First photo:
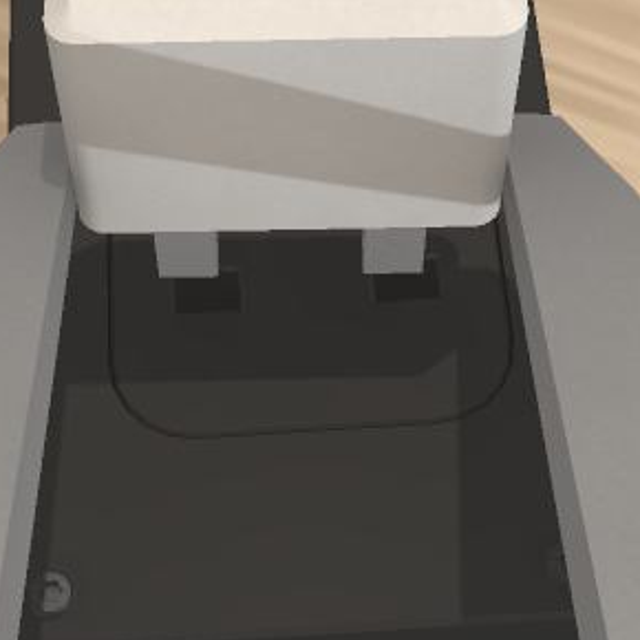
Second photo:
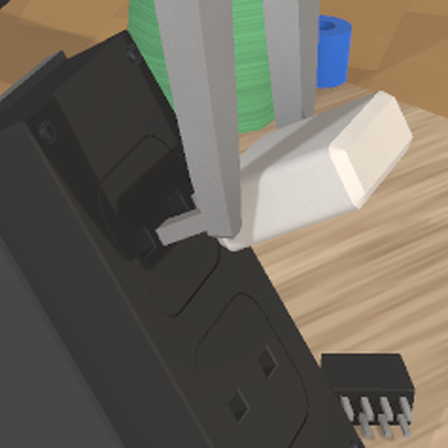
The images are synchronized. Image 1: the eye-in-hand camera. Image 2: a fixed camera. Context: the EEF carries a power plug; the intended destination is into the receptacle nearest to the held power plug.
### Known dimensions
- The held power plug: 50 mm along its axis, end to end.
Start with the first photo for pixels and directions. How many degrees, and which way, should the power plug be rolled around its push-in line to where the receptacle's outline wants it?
3° counterclockwise.

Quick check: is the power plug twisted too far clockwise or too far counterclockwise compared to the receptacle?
clockwise

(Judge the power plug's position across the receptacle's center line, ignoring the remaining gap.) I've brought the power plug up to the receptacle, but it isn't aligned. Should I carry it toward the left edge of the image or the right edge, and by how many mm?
The right edge, 1.7 mm

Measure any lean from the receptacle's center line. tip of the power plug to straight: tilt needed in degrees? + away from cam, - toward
+3°
